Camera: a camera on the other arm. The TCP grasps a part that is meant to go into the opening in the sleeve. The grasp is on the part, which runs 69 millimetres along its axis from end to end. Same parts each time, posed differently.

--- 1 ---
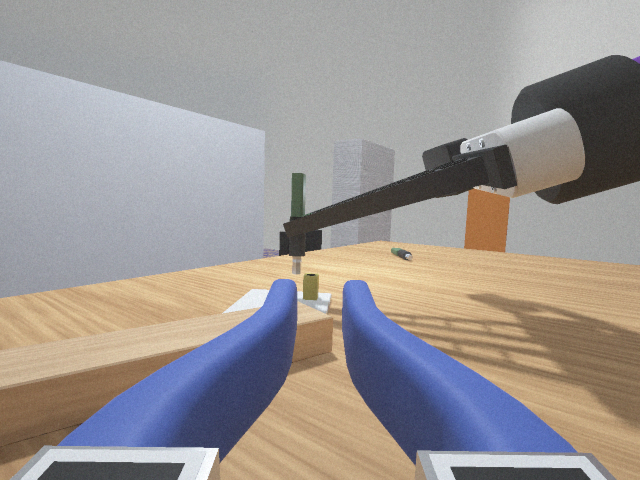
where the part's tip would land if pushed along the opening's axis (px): (296, 274)

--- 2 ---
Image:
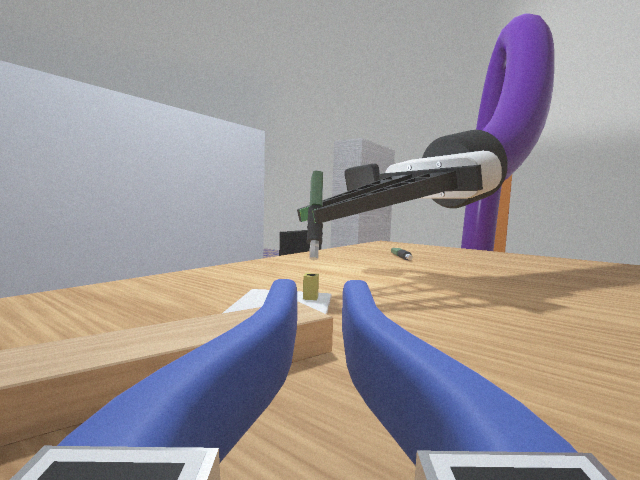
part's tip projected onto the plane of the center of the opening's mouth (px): (313, 274)

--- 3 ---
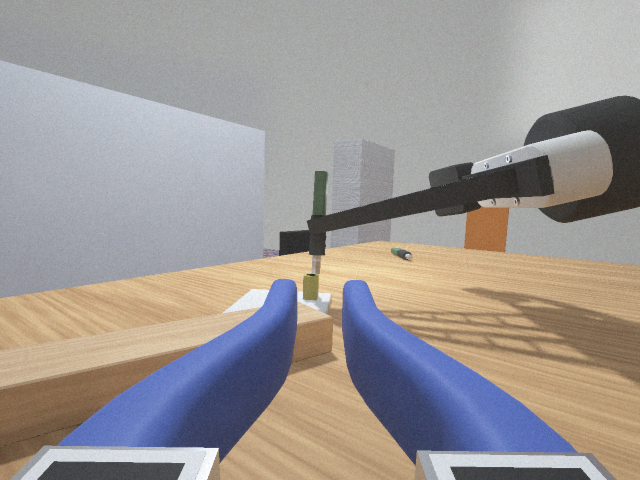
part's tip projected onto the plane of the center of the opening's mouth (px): (315, 275)
